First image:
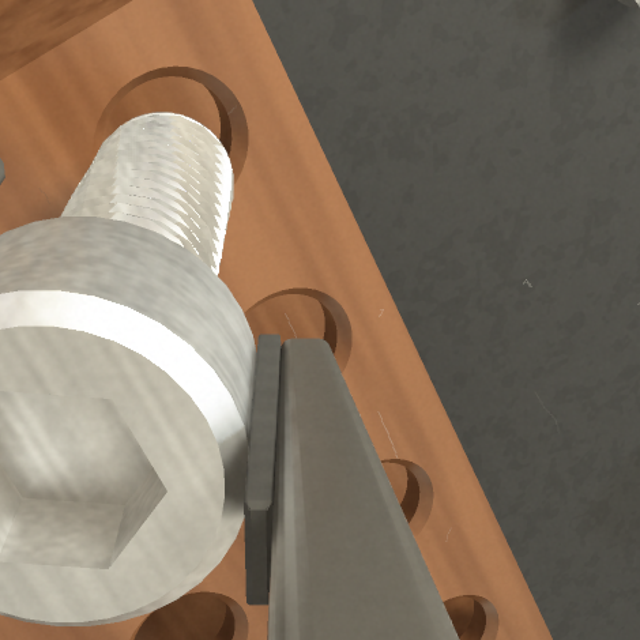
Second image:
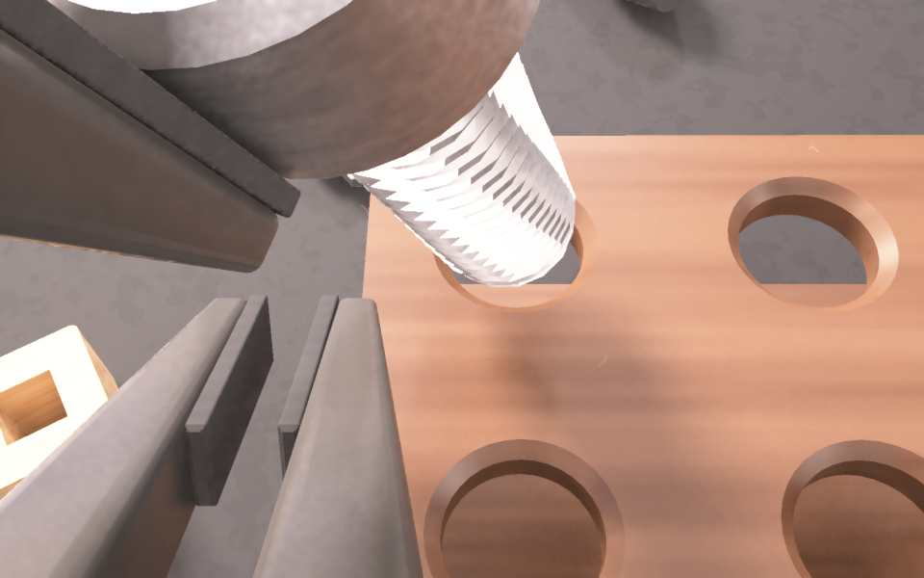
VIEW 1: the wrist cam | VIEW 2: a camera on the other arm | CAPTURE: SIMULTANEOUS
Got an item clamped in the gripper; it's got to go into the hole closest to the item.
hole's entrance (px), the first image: (172, 147)
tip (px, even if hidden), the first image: (165, 177)
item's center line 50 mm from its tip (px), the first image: (112, 320)
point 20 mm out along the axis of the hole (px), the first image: (218, 191)
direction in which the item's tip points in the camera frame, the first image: [0.00, -0.41, 0.91]
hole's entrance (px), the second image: (515, 241)
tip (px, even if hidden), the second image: (505, 218)
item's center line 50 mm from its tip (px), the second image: (387, 50)
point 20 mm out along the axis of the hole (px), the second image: (520, 151)
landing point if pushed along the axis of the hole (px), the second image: (503, 266)
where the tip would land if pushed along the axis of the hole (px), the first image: (141, 152)
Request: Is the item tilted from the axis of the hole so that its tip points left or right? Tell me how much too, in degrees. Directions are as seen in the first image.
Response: right, 23.9 degrees
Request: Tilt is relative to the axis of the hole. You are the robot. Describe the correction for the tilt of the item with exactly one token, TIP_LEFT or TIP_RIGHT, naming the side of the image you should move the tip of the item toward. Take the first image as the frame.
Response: TIP_LEFT
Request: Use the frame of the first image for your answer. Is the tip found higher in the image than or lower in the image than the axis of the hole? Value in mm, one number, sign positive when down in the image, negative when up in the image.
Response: +0.2
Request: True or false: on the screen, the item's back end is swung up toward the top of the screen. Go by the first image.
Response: True
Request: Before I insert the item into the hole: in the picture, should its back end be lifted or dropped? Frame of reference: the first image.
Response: Dropped
